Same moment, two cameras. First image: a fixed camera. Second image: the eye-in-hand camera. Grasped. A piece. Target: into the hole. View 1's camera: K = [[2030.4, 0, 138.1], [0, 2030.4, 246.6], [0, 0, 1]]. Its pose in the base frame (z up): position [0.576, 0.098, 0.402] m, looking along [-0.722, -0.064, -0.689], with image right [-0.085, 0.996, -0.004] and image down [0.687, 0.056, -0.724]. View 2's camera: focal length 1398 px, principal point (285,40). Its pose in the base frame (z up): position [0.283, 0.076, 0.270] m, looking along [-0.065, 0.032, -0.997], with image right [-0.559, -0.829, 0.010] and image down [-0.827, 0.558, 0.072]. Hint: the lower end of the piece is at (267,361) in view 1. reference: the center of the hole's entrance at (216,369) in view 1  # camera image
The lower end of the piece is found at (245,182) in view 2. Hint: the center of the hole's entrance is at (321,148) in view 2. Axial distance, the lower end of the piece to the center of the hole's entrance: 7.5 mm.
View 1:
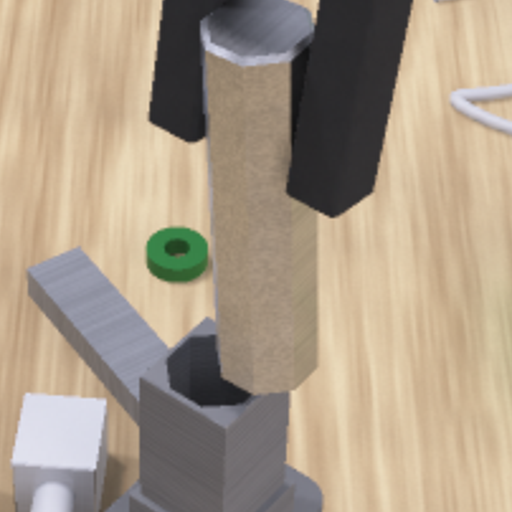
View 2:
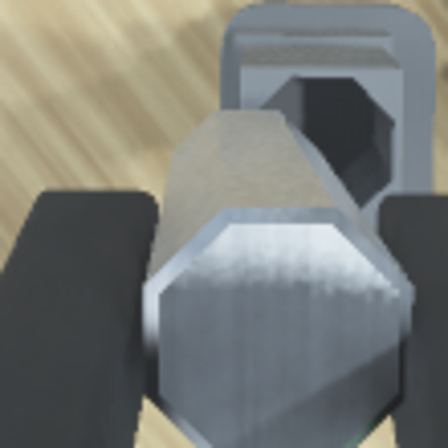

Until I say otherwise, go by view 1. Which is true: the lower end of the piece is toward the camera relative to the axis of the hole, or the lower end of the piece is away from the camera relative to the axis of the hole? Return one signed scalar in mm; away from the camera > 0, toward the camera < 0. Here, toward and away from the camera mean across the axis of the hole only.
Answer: -3.4
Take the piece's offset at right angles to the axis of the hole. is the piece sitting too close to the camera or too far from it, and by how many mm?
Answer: too close to the camera, 3.4 mm
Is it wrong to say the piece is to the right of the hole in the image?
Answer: No
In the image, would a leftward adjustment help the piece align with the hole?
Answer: Yes
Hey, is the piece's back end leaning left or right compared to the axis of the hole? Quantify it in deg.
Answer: left, 3.4°
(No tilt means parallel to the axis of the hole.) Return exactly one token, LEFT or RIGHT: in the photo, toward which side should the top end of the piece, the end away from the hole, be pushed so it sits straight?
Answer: RIGHT
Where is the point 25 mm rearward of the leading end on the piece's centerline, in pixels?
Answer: (265,283)
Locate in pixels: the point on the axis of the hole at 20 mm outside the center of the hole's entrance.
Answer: (218,309)
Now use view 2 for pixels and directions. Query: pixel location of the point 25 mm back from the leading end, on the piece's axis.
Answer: (251,207)
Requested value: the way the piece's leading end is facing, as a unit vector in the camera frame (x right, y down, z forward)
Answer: [-0.06, -0.04, 1.00]
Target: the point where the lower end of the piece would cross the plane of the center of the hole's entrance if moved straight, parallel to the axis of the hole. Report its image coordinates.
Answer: (246,173)
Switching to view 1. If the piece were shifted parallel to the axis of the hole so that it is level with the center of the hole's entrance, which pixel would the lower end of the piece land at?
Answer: (266,383)
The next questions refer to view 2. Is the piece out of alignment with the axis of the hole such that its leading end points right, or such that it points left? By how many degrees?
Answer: left, 2.7°
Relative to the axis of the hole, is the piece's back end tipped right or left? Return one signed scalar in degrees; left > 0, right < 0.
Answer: -2.7
